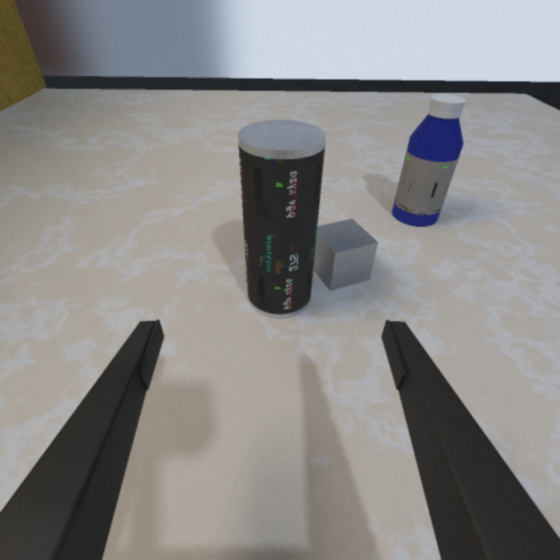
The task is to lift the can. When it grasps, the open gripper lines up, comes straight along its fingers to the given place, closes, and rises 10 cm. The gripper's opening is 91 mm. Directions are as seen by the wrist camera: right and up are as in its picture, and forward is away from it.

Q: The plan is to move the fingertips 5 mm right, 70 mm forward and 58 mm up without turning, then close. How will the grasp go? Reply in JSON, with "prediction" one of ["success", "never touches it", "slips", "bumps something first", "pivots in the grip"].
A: {"prediction": "never touches it"}

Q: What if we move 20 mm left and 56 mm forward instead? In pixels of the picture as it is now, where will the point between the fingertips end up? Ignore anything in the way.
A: (240, 314)

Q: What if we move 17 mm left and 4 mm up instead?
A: (231, 318)

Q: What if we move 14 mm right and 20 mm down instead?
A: (307, 377)

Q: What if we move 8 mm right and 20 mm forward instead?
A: (292, 322)
